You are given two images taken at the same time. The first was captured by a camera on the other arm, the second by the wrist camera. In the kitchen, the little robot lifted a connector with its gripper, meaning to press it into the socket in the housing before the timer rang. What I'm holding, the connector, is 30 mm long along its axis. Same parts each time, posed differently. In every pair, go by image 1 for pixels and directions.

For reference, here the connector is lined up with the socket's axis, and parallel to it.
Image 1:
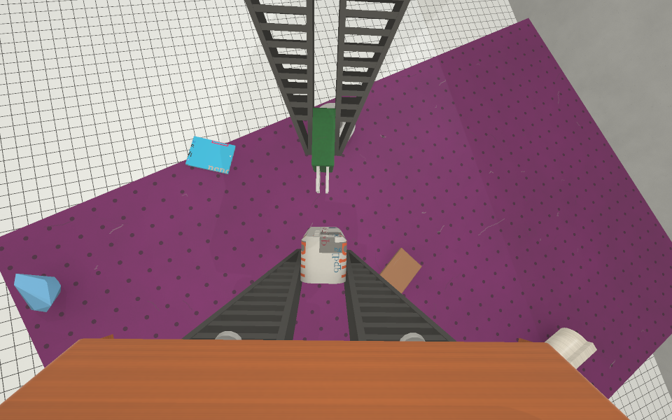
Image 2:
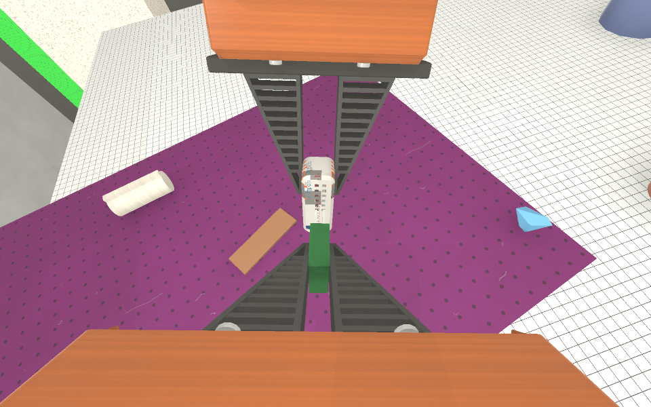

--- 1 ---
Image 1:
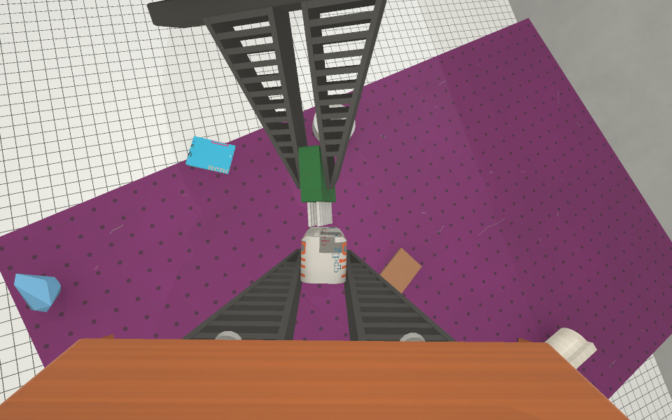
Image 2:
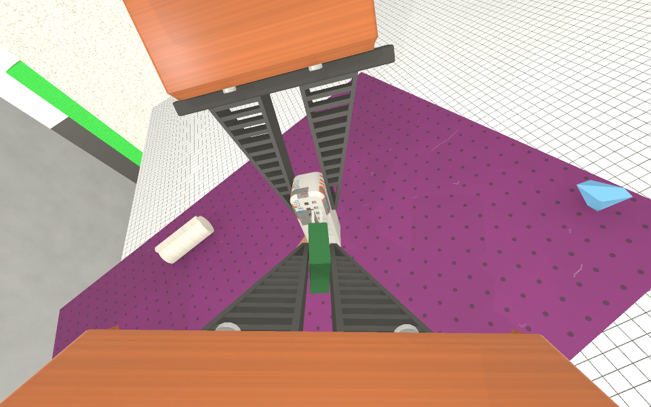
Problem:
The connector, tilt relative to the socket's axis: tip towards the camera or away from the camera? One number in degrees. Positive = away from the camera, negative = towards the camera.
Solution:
-2.0
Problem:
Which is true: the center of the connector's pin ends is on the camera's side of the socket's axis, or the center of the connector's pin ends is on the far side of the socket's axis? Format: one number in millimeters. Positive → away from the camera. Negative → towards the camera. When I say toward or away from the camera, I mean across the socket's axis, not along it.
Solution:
+2

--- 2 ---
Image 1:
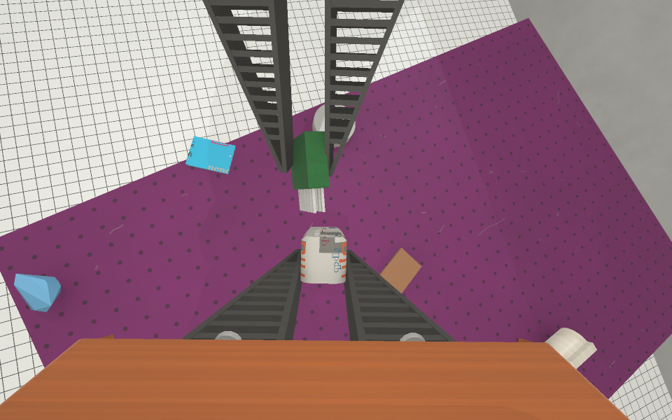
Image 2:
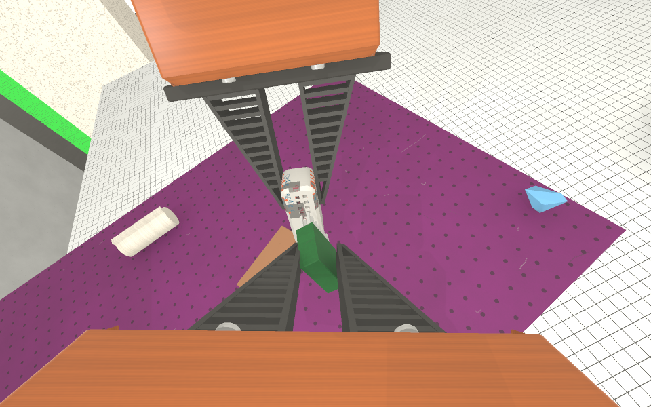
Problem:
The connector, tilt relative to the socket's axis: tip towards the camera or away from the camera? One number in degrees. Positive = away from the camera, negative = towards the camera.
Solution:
+3.2
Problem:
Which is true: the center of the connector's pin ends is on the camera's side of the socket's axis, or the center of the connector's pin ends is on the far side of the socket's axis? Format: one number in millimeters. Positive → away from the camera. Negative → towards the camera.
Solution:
+3

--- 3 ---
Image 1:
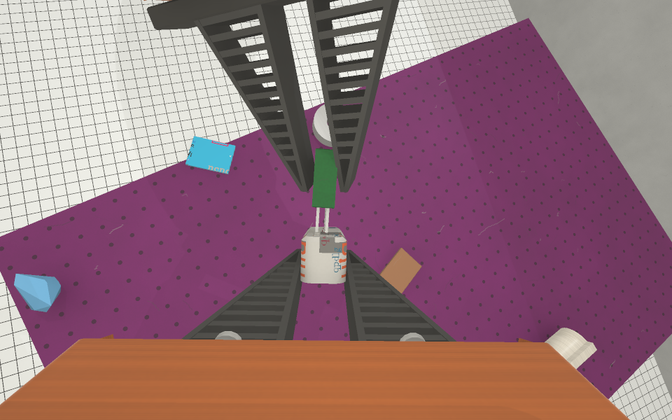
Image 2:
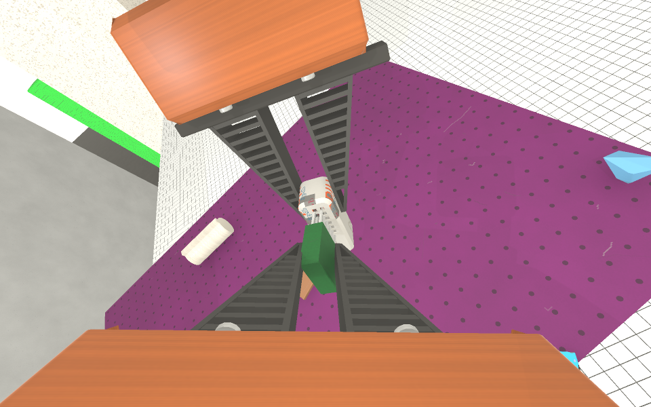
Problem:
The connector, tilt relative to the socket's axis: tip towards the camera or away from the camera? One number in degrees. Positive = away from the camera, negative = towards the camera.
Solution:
+4.7
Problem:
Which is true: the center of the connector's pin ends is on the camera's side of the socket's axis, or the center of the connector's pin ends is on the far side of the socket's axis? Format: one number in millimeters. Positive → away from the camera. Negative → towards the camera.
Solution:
0

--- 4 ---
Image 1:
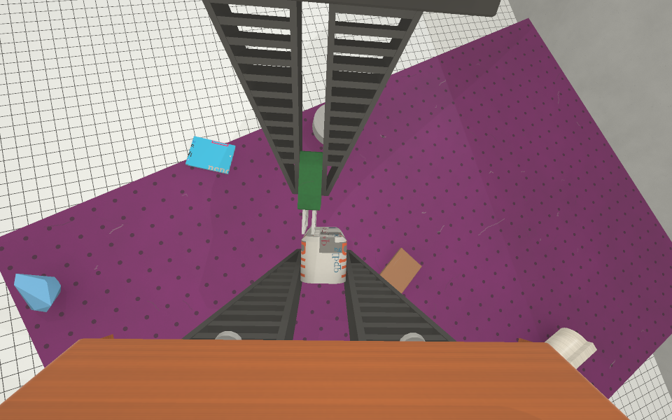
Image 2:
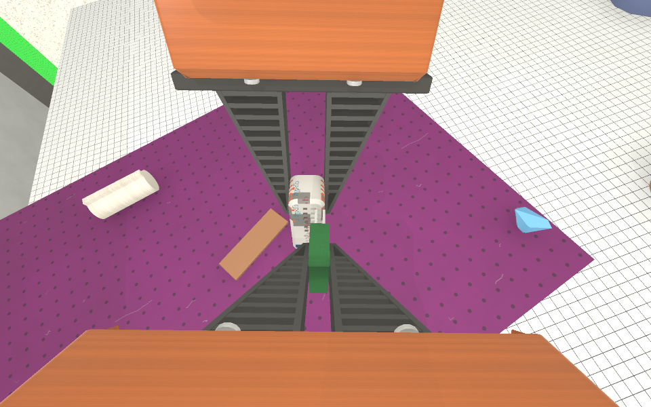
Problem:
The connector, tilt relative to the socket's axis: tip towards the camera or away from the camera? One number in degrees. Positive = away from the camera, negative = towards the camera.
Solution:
+4.7
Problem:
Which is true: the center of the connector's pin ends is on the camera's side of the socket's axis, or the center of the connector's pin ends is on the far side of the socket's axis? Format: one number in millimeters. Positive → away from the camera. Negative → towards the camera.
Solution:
0

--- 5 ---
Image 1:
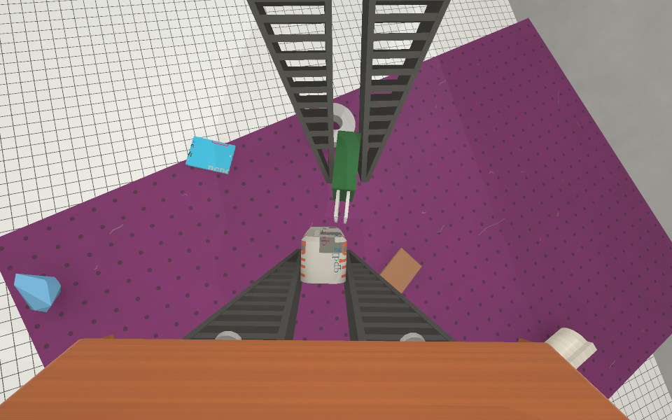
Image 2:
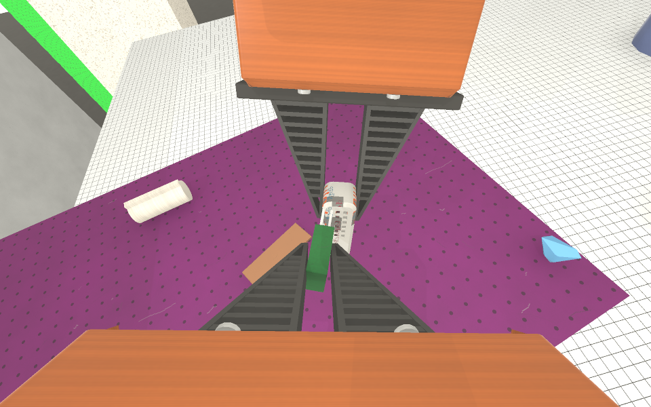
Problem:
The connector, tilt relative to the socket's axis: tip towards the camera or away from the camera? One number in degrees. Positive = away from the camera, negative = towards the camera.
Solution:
-10.0
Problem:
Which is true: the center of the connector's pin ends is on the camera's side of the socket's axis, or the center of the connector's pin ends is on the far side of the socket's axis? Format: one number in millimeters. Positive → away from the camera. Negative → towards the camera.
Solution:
-9
